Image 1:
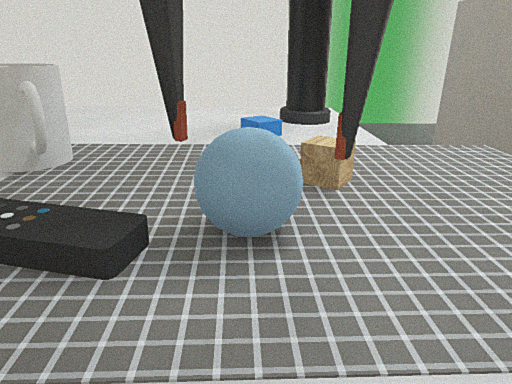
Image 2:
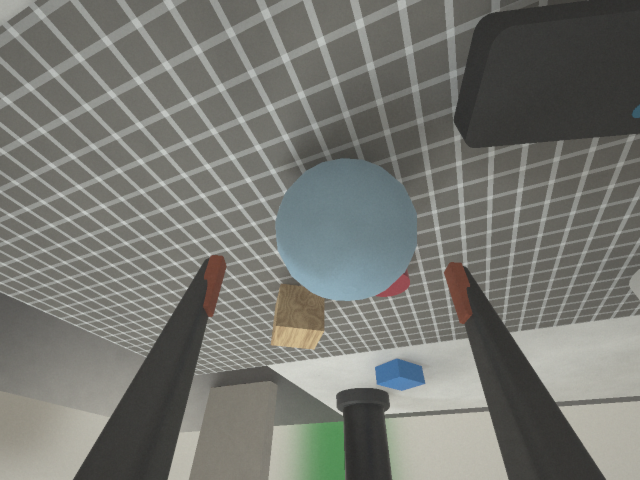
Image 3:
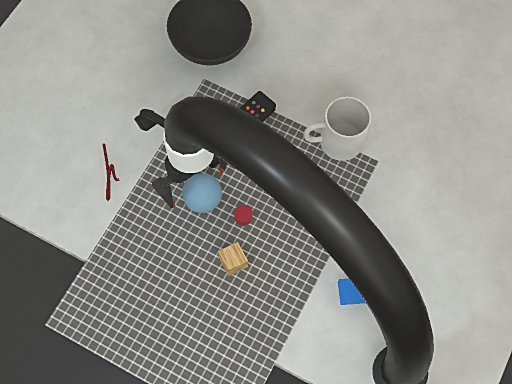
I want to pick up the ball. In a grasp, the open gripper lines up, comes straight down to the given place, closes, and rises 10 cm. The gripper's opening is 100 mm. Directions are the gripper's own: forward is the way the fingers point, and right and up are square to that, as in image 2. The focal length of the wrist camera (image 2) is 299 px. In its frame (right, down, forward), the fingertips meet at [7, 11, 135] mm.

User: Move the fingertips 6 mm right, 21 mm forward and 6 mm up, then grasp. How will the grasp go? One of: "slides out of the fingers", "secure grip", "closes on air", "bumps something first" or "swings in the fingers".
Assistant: secure grip

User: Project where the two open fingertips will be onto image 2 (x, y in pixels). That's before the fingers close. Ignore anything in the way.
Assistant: [245, 219] and [451, 226]

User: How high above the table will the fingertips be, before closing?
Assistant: 38 mm

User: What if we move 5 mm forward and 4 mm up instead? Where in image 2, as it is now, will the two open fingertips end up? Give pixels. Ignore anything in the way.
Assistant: [225, 246] and [445, 253]

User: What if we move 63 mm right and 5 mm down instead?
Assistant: [362, 271] and [573, 277]
